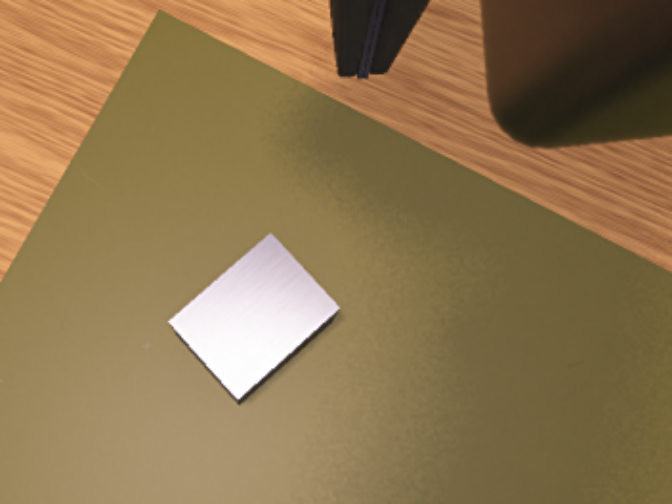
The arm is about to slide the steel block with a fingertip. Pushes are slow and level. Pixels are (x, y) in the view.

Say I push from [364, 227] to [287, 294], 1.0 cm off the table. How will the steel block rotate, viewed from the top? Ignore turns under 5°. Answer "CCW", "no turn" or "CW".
no turn
